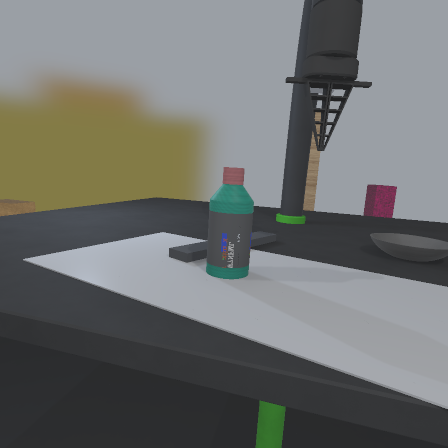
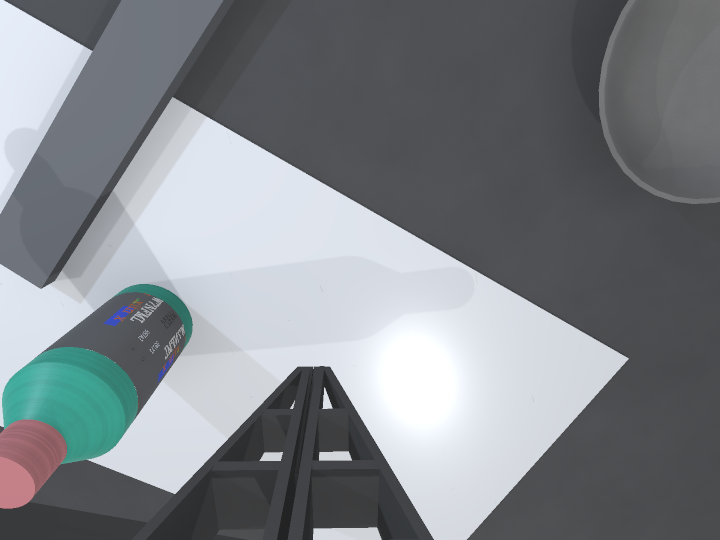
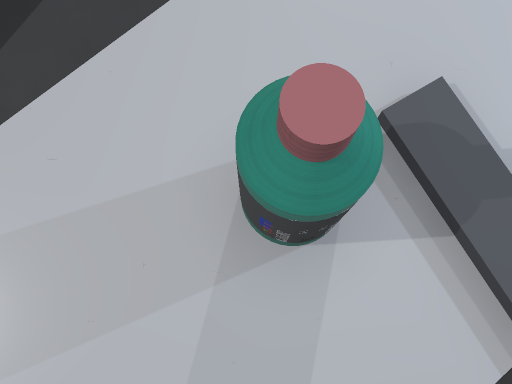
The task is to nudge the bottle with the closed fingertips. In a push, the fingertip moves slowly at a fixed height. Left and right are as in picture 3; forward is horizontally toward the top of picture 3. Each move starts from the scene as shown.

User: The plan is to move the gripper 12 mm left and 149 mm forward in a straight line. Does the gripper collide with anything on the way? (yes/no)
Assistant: no

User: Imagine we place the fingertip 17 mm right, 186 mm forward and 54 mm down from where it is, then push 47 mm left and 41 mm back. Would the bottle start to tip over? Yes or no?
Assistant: Yes

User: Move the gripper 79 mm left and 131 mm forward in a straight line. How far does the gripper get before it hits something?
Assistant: All the way
